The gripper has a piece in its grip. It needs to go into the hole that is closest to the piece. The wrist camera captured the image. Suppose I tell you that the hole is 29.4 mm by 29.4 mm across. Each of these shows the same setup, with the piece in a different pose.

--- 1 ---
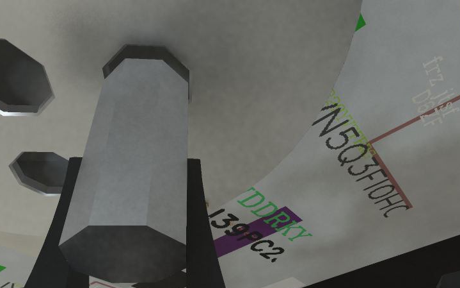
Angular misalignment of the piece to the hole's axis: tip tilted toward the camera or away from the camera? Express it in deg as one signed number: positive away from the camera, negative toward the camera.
0
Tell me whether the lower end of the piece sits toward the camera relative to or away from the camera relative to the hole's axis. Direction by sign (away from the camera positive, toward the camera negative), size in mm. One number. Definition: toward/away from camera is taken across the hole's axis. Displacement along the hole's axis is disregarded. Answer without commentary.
0.0
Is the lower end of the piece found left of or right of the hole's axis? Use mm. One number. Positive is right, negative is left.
0.0
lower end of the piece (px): (147, 96)

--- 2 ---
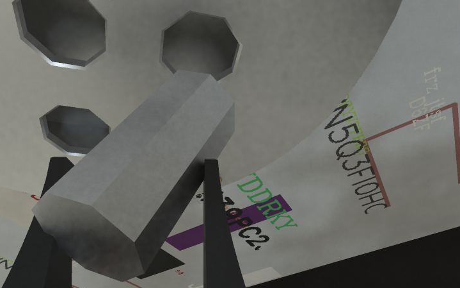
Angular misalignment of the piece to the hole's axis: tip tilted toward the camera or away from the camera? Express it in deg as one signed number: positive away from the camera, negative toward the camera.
7
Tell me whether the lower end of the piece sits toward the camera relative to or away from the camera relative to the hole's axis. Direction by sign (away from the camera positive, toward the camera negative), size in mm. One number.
6.4
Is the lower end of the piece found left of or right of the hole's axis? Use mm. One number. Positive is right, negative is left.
-1.4
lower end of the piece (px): (197, 110)

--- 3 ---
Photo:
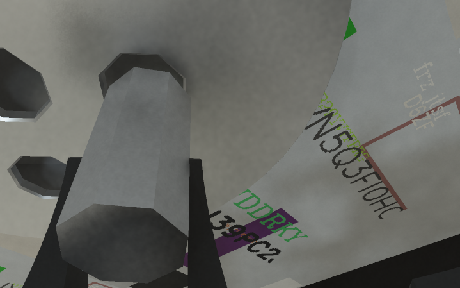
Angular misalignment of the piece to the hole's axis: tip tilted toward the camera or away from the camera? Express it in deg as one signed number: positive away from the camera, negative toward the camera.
7
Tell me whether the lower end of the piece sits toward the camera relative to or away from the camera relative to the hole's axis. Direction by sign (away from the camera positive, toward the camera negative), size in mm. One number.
0.1
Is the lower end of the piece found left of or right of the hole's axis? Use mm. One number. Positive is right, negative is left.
2.8
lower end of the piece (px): (150, 106)

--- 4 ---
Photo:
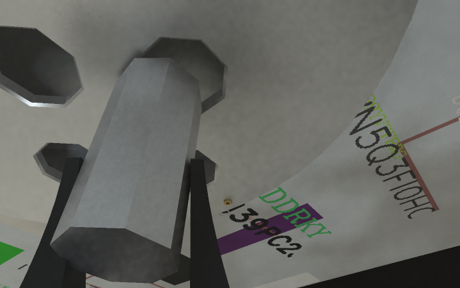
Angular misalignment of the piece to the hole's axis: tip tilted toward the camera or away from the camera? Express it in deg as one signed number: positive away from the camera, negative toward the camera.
1
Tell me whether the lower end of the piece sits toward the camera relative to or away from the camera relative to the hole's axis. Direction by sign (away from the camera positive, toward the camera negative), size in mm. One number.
5.5
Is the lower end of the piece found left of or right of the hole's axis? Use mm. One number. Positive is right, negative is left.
-6.7
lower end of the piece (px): (160, 94)

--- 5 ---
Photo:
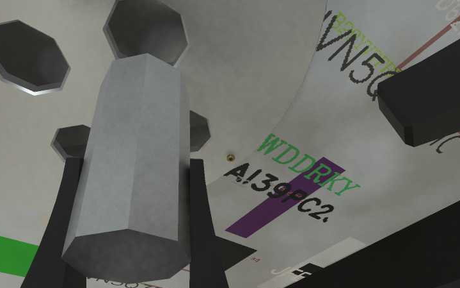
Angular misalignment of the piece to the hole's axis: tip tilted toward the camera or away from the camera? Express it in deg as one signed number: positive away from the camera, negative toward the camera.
-2
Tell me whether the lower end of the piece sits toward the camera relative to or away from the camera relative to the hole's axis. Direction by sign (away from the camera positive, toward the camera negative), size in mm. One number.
4.5
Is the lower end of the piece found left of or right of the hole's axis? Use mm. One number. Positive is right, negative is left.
2.3
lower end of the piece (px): (146, 92)

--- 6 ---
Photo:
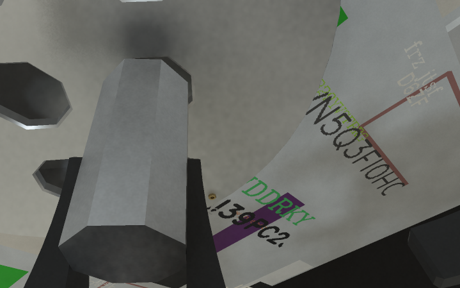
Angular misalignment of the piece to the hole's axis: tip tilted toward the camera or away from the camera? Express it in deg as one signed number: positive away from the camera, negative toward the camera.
0
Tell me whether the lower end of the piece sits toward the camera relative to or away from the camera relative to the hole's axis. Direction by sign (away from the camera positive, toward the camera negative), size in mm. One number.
-9.9
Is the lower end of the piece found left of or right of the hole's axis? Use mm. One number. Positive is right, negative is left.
-3.1
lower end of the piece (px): (147, 96)

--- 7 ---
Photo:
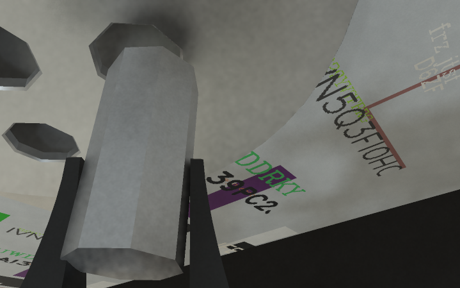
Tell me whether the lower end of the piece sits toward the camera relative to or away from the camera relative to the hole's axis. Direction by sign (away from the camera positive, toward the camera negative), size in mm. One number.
-2.0
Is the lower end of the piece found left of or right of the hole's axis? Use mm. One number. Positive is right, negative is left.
6.0
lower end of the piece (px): (154, 81)

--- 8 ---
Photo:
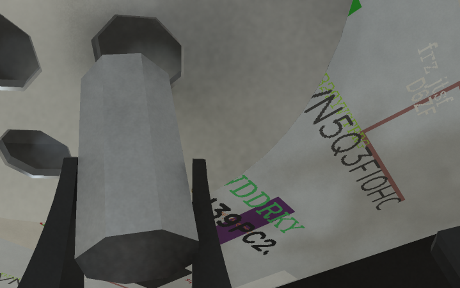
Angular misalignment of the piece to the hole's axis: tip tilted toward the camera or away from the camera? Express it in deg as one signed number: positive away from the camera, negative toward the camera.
-1
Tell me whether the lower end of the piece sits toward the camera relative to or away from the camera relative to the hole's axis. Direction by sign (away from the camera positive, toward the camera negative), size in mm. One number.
5.8
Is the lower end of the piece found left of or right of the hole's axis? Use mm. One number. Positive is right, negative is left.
-2.1
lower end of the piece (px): (128, 90)
